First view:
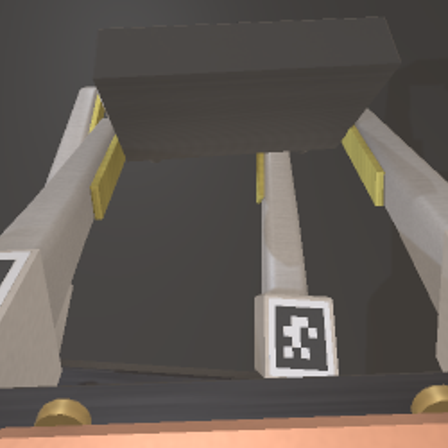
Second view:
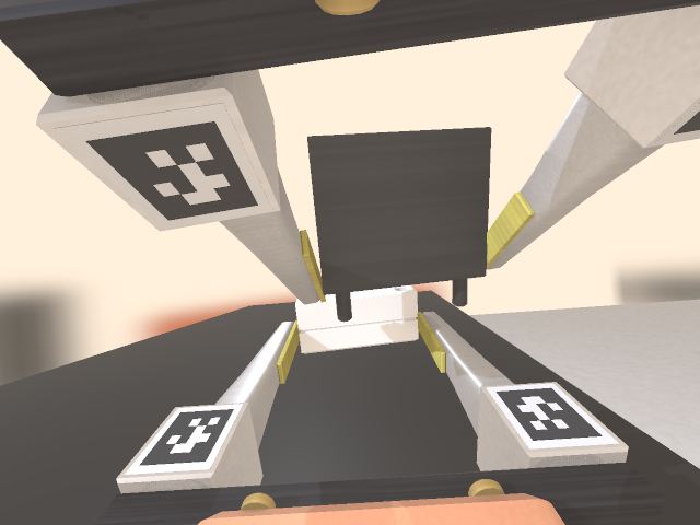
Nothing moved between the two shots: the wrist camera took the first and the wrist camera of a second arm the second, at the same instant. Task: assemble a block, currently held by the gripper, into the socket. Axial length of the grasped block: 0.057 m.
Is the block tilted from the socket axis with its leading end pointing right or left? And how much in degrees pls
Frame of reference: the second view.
0.0 degrees
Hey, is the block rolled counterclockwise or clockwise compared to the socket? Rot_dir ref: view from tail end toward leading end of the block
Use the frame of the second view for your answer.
Counterclockwise
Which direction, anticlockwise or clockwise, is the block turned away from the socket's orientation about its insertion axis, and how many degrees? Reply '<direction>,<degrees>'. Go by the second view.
anticlockwise,2.0
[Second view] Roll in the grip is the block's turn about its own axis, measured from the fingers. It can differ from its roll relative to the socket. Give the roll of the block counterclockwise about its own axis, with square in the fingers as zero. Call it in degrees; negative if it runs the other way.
2.4
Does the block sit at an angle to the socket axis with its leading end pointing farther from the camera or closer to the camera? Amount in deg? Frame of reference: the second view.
0.0 degrees
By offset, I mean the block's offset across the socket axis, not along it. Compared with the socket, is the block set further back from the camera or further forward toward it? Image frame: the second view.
Further forward
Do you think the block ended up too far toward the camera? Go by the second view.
Yes
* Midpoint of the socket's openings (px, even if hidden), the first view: (180, 73)
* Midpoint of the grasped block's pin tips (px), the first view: (228, 150)
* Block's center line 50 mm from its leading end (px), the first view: (244, 64)
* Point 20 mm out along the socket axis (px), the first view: (178, 40)
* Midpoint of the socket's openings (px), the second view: (355, 293)
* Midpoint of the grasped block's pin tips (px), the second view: (403, 311)
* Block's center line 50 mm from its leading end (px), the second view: (398, 161)
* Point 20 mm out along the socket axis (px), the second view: (352, 248)
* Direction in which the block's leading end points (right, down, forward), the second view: [0.08, 0.97, 0.22]
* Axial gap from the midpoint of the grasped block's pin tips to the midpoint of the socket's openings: 0.1 mm
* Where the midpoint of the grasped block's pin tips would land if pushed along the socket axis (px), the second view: (403, 312)
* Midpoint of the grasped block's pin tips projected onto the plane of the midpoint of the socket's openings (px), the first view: (228, 150)
